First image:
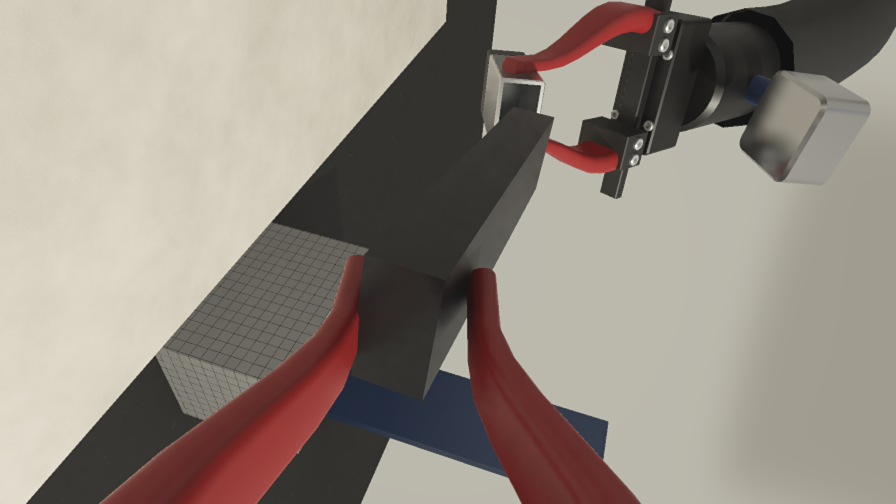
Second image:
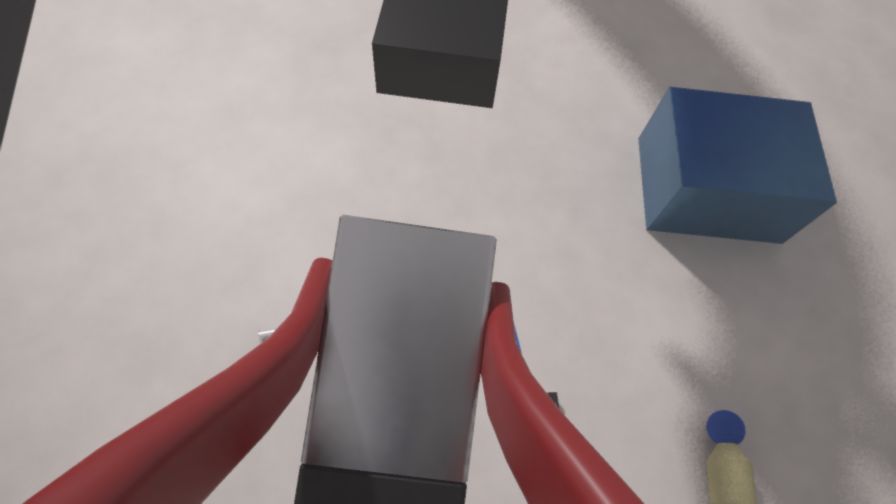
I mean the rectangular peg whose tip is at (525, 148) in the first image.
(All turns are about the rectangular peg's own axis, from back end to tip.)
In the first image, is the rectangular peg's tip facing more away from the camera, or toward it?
Away

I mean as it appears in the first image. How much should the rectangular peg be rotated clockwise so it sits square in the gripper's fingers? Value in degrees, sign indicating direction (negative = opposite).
-3

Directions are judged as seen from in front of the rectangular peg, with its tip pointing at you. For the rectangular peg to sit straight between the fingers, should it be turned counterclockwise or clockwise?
Clockwise

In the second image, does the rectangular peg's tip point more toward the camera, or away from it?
Toward

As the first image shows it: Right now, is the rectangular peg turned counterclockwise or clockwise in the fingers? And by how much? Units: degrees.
3° clockwise

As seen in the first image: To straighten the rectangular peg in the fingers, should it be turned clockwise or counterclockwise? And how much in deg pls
3° counterclockwise
